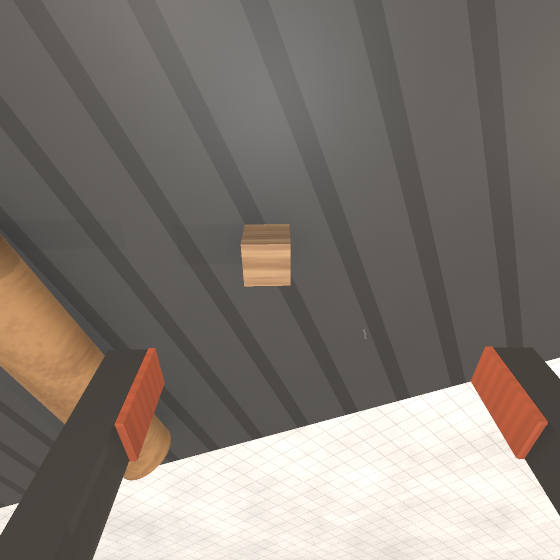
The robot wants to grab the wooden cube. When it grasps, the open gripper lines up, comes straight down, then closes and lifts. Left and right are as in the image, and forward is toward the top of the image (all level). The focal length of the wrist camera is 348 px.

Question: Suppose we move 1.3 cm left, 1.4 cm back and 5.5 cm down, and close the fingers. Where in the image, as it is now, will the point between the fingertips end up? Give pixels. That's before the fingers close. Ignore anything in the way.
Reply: (273, 290)

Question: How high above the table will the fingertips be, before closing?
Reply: 2.7 cm

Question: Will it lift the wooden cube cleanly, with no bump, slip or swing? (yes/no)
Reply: no

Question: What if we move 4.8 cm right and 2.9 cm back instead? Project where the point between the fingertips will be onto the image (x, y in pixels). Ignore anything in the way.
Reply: (469, 432)

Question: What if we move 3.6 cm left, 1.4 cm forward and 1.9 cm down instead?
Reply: (187, 279)

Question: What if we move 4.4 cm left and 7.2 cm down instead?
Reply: (200, 241)

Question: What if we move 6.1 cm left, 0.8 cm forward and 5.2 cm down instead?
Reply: (143, 246)

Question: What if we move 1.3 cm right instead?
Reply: (368, 364)

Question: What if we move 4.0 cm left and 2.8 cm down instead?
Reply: (187, 301)
